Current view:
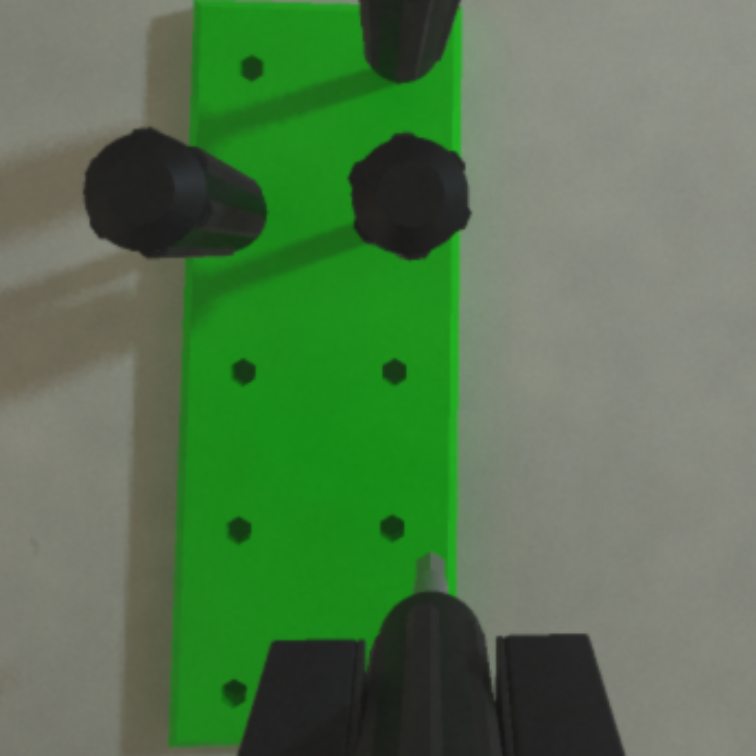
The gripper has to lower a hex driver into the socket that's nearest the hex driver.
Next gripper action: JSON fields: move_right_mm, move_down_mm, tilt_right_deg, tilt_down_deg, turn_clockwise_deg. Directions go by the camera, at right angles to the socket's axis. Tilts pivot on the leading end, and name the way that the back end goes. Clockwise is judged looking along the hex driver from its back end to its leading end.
{"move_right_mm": -5.5, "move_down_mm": 4.8, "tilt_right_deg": 3, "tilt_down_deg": 0, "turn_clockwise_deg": 1}

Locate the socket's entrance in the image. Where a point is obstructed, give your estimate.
[392, 528]

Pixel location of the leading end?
[430, 567]

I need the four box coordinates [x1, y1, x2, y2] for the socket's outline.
[379, 515, 404, 542]

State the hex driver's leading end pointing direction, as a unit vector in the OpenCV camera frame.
[-0.04, 0.09, 0.99]

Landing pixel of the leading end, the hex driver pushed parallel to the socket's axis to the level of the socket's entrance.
[419, 503]

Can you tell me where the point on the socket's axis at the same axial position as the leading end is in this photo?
[395, 599]
